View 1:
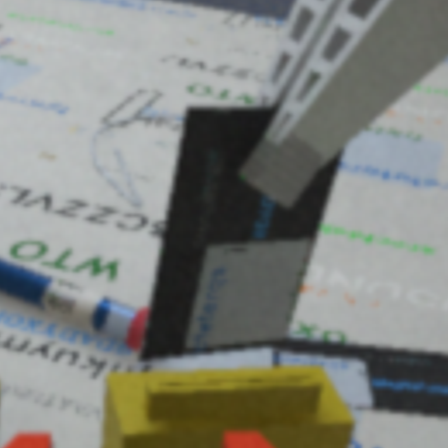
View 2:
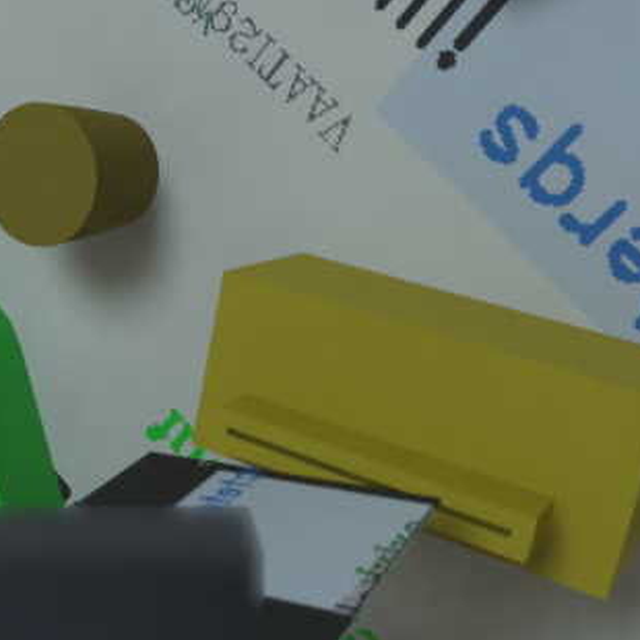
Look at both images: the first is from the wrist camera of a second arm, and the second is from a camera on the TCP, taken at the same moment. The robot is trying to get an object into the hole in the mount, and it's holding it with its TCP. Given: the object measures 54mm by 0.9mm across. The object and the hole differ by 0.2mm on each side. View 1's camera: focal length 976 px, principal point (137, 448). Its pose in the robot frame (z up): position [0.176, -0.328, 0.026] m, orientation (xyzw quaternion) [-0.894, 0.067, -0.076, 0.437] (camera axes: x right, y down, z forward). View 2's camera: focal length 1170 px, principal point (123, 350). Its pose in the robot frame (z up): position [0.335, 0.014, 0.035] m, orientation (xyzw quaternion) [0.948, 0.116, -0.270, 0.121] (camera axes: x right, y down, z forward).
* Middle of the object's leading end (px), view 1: (213, 353)
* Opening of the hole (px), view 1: (235, 381)
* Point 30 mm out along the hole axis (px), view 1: (248, 304)
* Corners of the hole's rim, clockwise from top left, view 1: (160, 383), (307, 377), (308, 379), (161, 385)
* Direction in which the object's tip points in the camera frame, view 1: [-0.15, 0.74, 0.66]
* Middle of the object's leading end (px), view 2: (286, 475)
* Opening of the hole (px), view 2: (360, 479)
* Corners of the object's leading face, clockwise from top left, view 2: (157, 451), (433, 496), (433, 501), (157, 456)
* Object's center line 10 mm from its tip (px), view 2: (263, 496)
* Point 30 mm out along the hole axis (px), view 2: (288, 528)
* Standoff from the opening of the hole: 11 mm
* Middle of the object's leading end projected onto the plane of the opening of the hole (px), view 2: (313, 459)
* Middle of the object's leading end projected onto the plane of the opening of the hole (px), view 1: (208, 381)
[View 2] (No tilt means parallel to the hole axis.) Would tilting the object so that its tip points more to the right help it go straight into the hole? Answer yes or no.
yes
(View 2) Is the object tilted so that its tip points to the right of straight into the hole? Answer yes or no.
no
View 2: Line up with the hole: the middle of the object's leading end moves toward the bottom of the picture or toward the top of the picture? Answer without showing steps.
Down
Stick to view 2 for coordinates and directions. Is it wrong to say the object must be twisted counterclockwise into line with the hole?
Yes
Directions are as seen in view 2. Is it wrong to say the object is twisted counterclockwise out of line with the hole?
No
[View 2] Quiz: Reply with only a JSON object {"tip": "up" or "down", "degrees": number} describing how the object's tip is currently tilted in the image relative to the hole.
{"tip": "up", "degrees": 6}
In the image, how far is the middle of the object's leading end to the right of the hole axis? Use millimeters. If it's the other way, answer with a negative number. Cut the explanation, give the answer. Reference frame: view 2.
-9
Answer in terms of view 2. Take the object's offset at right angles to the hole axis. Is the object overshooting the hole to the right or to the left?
left
